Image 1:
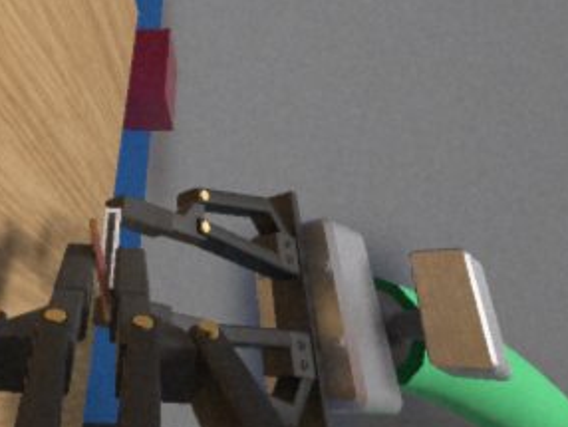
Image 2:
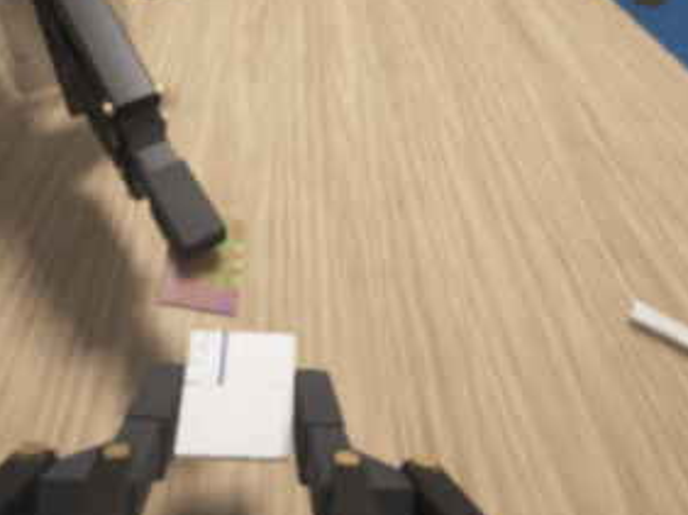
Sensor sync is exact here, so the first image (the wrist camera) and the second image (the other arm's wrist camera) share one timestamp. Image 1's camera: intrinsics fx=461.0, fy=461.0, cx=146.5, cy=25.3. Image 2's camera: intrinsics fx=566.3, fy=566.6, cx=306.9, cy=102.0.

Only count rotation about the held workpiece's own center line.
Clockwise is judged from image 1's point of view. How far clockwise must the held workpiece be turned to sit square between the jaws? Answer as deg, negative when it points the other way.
19
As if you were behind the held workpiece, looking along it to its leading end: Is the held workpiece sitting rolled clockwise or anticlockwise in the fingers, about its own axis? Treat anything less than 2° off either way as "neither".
Anticlockwise
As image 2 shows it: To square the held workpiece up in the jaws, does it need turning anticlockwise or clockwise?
Anticlockwise
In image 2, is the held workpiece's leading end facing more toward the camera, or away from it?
Toward
